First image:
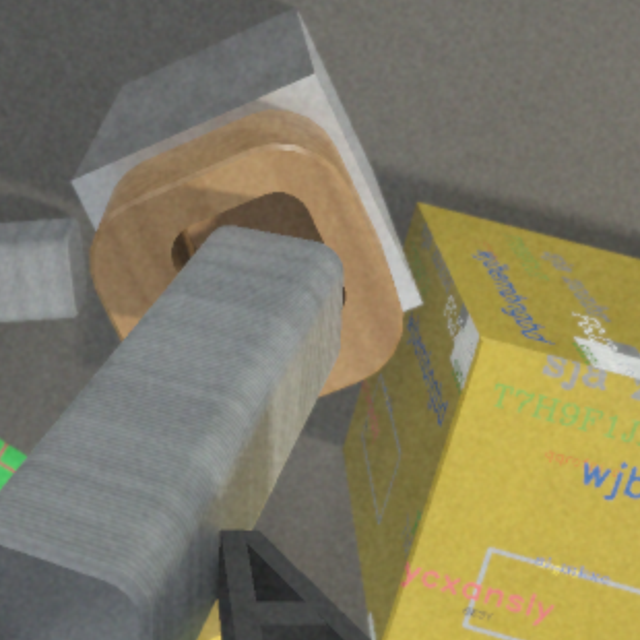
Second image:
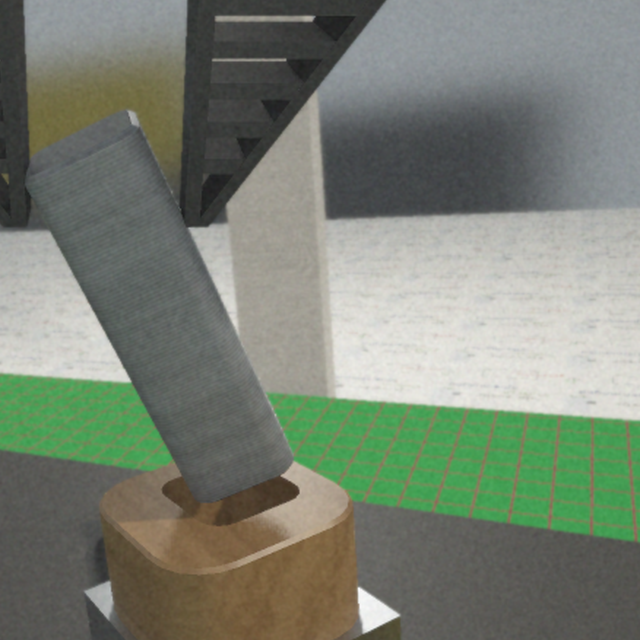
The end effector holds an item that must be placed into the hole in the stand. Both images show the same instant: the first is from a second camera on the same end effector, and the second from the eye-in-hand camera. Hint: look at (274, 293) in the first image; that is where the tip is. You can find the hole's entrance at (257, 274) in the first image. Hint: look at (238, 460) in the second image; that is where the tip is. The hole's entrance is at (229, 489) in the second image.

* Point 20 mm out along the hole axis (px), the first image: (258, 332)
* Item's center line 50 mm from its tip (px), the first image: (123, 526)
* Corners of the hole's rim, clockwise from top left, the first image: (160, 238), (294, 181), (356, 311), (222, 364)
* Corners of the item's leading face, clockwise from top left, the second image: (189, 452), (272, 417), (294, 469), (201, 507)
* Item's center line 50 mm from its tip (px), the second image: (122, 228)
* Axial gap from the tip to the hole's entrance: 5.8 mm
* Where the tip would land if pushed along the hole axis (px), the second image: (241, 489)
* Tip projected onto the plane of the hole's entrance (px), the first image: (274, 278)
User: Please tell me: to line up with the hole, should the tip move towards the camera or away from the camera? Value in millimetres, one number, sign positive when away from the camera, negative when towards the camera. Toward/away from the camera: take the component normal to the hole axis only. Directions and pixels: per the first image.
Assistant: -0.5
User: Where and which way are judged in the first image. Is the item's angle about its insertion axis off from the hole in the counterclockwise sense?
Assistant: No.
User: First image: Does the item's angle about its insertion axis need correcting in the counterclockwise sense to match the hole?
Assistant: Yes.
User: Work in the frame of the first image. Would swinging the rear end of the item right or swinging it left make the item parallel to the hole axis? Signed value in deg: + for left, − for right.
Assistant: -19
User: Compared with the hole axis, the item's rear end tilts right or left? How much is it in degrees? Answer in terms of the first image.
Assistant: Left, 19°
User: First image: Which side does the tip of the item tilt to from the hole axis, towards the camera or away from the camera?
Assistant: Towards
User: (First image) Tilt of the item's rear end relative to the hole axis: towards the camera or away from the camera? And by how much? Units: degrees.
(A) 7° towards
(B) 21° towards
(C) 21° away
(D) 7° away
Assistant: D
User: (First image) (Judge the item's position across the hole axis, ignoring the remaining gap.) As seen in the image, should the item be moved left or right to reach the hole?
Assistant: Left
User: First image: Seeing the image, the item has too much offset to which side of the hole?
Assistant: The right
